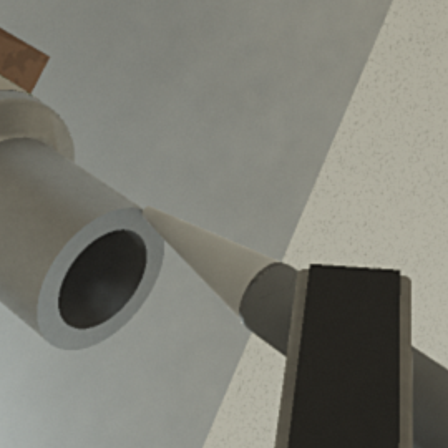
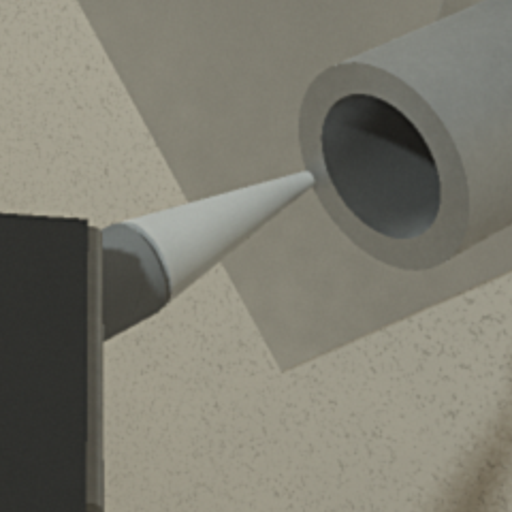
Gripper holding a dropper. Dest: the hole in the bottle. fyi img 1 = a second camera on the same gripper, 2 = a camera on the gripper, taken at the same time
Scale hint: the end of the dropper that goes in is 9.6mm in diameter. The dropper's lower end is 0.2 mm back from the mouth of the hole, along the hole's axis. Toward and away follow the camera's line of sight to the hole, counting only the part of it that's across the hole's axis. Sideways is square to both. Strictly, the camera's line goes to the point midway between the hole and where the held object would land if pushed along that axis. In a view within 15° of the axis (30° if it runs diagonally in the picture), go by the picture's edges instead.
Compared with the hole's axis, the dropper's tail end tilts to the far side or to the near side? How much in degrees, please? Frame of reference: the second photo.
1° to the near side
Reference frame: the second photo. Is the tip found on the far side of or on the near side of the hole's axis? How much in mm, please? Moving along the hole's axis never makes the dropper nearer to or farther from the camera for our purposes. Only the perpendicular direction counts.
11 mm to the far side
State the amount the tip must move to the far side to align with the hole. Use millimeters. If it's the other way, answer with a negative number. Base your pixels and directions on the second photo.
-11
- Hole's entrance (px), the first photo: (104, 279)
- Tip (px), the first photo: (146, 211)
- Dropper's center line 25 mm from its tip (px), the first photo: (265, 294)
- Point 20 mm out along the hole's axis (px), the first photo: (197, 349)
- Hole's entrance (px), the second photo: (378, 166)
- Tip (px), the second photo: (308, 179)
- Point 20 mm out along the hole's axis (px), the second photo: (238, 235)
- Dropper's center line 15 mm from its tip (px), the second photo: (210, 229)
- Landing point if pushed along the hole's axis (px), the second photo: (309, 178)
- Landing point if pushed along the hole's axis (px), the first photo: (146, 211)
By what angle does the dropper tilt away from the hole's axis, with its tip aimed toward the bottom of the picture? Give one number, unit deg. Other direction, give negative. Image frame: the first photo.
-1
